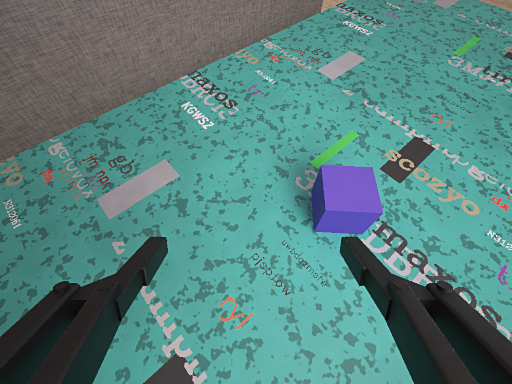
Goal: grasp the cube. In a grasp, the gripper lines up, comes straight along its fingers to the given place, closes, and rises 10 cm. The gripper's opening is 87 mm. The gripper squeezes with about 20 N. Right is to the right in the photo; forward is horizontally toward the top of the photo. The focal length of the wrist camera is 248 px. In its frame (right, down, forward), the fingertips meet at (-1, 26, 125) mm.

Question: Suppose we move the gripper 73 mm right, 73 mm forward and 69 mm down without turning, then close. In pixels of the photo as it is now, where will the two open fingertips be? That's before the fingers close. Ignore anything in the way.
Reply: (287, 192) and (383, 192)

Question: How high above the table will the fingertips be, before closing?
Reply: 39 mm

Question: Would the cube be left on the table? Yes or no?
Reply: No
